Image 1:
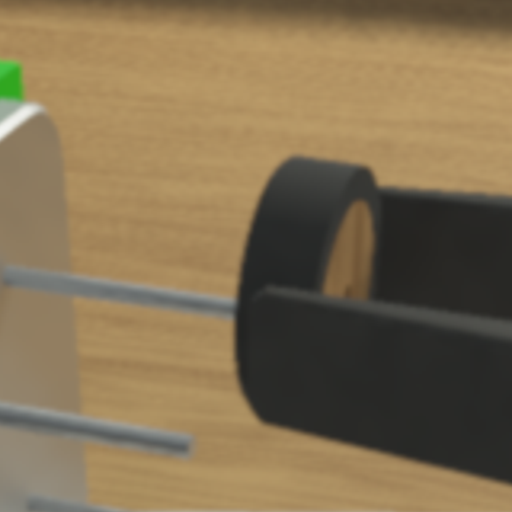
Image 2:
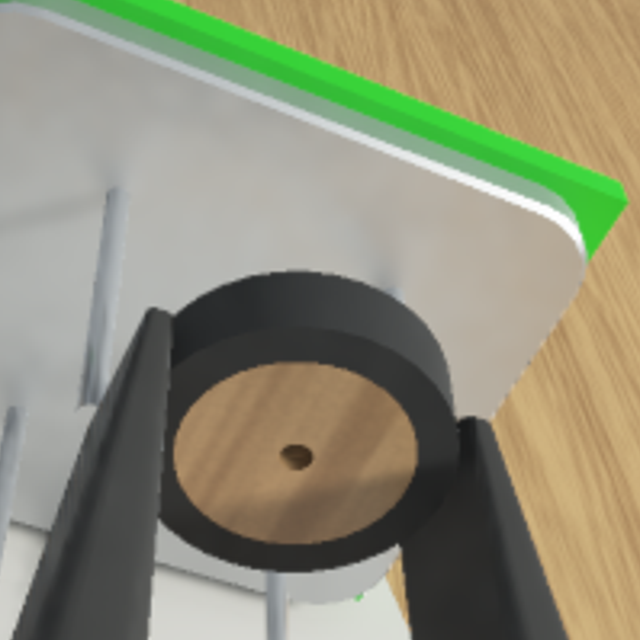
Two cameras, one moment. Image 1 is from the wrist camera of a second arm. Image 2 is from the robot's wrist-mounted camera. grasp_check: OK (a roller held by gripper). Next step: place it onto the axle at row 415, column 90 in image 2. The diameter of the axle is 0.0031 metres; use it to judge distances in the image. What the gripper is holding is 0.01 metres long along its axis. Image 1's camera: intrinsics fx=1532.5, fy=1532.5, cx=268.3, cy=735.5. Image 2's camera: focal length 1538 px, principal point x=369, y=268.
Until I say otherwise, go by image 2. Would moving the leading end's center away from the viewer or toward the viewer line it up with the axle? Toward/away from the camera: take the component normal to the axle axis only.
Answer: away
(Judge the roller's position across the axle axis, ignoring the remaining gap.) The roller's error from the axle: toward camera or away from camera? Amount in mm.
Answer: Toward camera, 8.3 mm.
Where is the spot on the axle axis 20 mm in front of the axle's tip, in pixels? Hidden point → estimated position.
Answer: x=72, y=550
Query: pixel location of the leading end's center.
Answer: x=295, y=393
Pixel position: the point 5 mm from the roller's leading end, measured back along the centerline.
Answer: x=295, y=425
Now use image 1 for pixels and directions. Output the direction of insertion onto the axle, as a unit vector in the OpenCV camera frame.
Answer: [-0.95, -0.20, 0.22]
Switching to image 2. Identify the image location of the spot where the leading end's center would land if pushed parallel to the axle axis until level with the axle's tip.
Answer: x=294, y=362
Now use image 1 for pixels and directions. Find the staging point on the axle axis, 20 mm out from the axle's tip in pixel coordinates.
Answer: x=344, y=473
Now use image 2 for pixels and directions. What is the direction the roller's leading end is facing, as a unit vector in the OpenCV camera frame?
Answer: [-0.04, -0.57, 0.82]
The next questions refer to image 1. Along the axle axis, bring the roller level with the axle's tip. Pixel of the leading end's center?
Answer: x=234, y=280
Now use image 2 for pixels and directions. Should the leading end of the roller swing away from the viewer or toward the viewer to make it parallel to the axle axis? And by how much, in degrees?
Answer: 0°
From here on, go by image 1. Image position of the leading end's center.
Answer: x=273, y=286
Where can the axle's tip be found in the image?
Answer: x=192, y=447
